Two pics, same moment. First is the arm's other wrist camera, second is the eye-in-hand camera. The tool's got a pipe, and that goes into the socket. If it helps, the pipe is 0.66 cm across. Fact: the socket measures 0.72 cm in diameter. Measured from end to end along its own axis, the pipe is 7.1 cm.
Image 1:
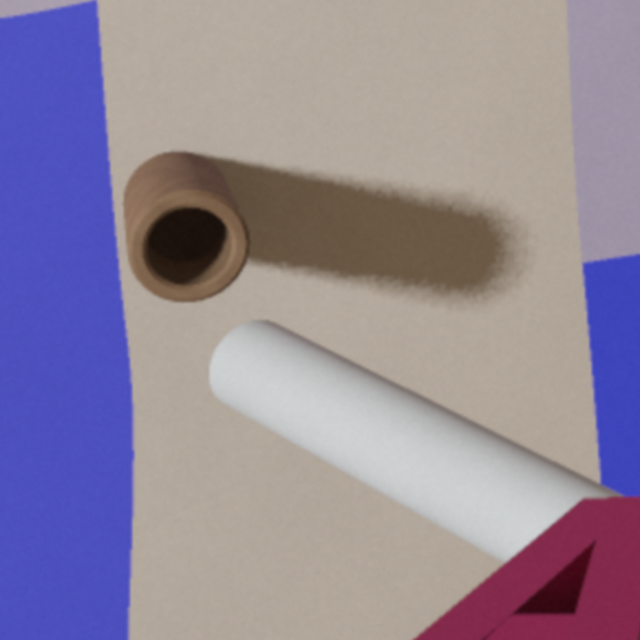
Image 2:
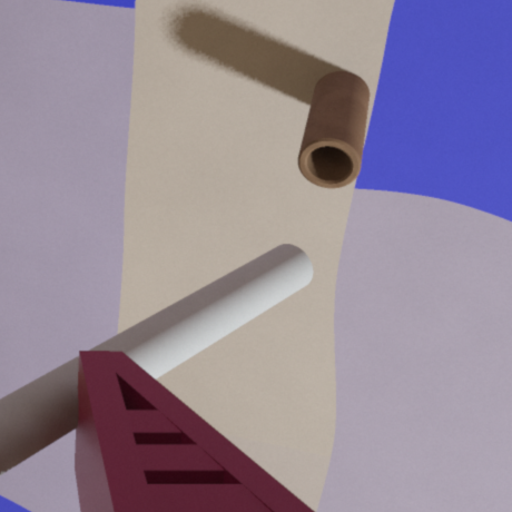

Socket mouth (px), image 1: (189, 247)
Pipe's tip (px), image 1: (251, 363)
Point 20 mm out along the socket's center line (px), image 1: (202, 293)
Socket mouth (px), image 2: (328, 164)
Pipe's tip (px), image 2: (291, 265)
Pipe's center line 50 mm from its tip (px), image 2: (37, 414)
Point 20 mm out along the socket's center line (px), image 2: (316, 231)
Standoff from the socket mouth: 33.3 mm
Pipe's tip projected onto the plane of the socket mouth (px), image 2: (316, 148)
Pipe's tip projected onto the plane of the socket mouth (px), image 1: (220, 273)

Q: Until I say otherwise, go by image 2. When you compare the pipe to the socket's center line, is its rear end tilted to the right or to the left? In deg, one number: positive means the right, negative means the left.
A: -26

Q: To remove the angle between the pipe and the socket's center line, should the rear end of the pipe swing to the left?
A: No

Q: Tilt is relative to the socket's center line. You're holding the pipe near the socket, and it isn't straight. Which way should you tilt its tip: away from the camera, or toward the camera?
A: toward

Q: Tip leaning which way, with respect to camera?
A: Away from the camera.

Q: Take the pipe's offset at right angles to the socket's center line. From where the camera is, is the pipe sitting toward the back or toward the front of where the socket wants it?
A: front

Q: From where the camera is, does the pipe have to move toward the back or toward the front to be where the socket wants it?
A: back
